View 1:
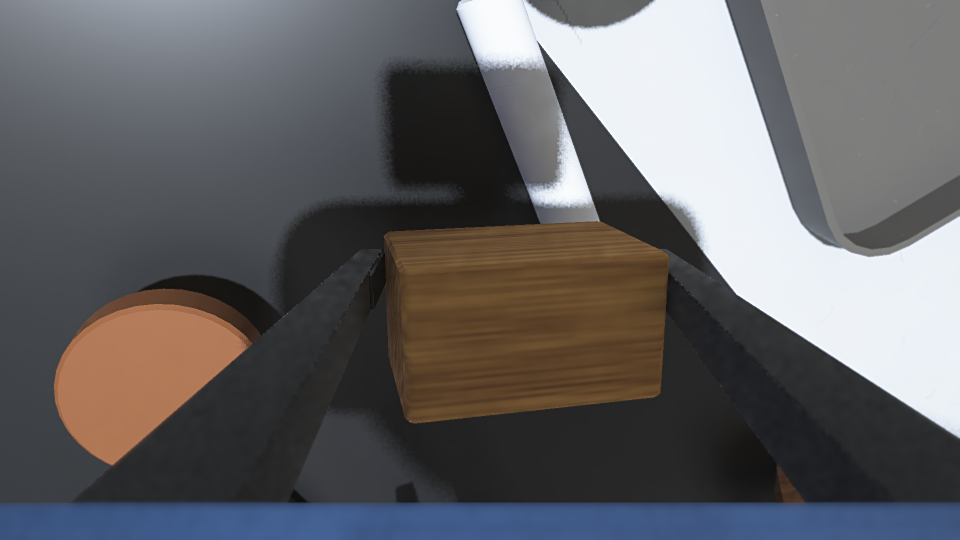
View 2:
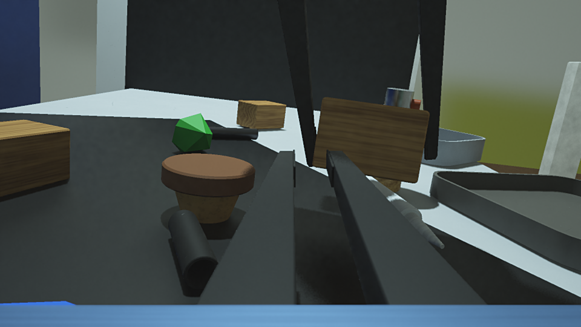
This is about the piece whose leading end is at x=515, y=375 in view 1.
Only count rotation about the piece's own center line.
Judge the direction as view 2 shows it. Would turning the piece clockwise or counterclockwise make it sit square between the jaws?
Counterclockwise
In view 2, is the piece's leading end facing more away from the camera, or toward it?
Toward
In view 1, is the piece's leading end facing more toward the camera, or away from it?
Away
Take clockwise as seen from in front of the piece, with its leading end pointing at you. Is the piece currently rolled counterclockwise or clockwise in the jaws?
Clockwise
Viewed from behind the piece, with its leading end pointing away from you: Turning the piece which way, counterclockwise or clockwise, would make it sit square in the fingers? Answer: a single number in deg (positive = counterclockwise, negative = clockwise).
-13
